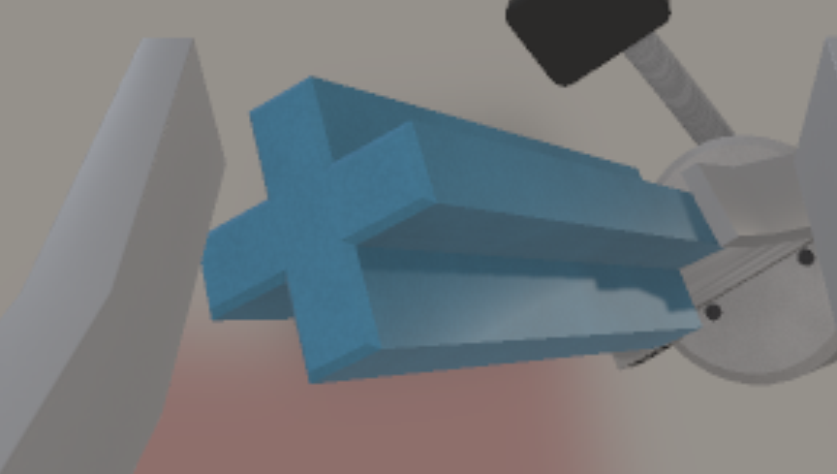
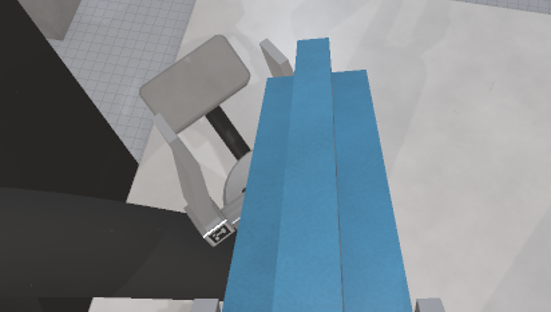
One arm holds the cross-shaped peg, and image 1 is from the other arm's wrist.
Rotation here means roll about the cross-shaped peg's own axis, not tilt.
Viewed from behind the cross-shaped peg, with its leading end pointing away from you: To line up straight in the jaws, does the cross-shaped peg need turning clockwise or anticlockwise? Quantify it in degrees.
clockwise, 5°
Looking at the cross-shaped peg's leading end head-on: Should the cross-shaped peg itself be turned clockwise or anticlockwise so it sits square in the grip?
anticlockwise
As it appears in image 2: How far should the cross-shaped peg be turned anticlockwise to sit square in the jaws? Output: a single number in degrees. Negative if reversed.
-5
